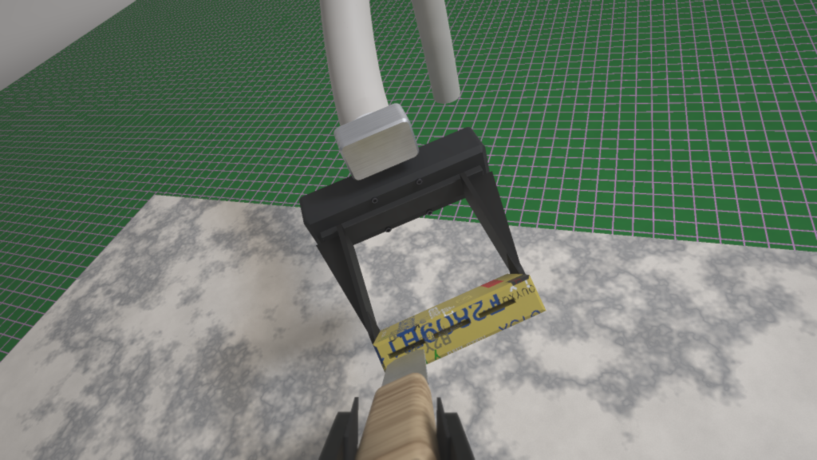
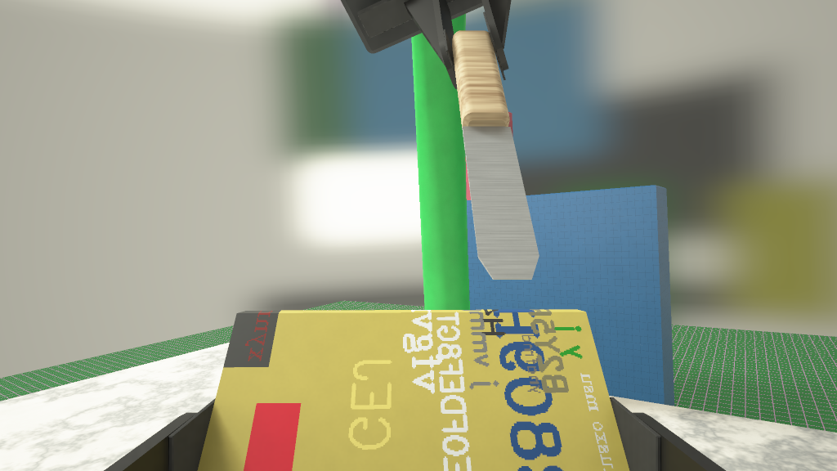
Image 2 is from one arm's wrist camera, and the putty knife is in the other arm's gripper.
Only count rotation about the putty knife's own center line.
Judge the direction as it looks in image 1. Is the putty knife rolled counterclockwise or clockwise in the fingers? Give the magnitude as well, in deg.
Counterclockwise, 24°

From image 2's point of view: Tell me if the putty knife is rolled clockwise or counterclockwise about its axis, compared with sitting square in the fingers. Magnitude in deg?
Clockwise, 24°

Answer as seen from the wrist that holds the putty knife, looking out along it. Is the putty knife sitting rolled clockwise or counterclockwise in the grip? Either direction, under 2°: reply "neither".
Counterclockwise
